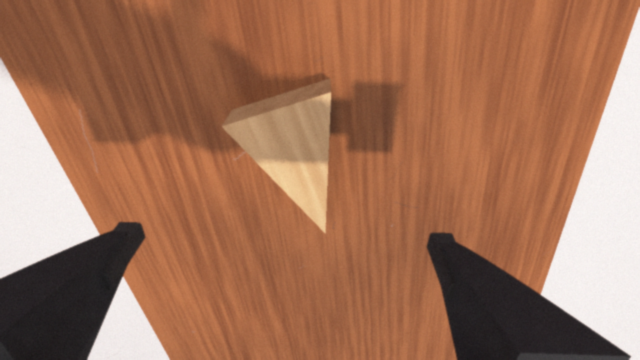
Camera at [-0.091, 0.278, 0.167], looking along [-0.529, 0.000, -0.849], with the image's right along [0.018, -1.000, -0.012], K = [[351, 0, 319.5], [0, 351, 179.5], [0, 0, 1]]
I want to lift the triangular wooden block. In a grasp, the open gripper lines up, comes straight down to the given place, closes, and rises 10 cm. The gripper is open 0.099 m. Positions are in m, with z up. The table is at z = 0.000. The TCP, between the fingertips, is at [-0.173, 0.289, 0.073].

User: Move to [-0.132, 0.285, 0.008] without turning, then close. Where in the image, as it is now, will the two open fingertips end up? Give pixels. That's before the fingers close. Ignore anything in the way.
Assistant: [194, 64] and [416, 72]

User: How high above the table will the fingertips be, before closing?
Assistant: 0.008 m

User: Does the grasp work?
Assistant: No
